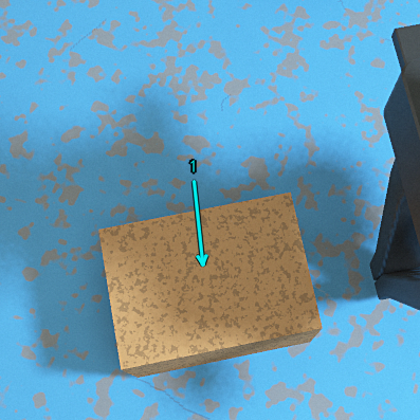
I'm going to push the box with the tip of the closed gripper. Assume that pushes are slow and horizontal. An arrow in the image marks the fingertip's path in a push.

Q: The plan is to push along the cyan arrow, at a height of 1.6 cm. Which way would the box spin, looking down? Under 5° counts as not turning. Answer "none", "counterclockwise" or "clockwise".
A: none
